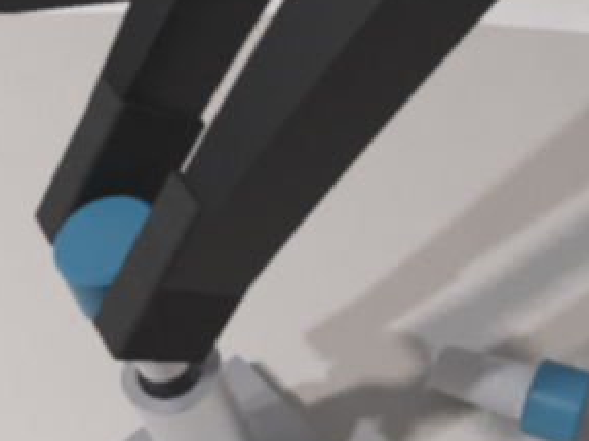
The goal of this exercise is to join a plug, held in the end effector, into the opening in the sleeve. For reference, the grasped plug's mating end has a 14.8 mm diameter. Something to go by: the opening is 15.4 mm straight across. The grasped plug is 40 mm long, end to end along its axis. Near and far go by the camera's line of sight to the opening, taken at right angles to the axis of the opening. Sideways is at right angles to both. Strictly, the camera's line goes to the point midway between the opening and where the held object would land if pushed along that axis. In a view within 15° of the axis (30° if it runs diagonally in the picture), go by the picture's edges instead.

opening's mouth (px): (169, 368)
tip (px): (164, 357)
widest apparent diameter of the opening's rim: 71 px
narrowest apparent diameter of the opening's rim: 58 px
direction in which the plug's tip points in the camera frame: [0.06, 0.60, 0.80]
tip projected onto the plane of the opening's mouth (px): (169, 368)

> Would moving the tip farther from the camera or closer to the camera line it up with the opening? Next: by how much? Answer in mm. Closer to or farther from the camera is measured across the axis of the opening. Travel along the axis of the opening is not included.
closer, 0.2 mm

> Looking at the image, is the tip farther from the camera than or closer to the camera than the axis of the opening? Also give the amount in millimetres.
farther, 0.2 mm
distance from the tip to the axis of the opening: 0.2 mm
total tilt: 0.3 deg
